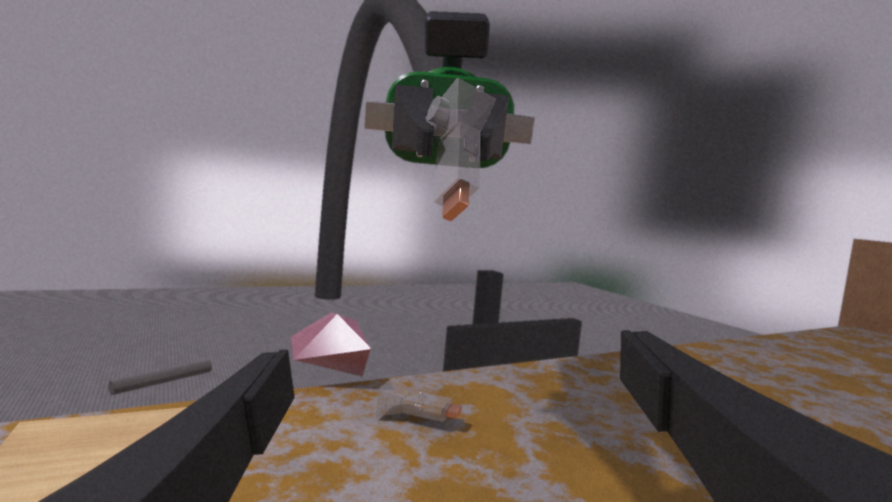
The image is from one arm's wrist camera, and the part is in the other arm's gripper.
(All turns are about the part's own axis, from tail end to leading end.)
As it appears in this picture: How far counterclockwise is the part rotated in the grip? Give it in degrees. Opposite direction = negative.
-27
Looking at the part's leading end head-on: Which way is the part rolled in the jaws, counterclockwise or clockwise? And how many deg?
27° clockwise
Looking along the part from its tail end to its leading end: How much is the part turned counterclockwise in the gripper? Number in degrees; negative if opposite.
27
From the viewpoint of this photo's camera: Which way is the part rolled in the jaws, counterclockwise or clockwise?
Clockwise
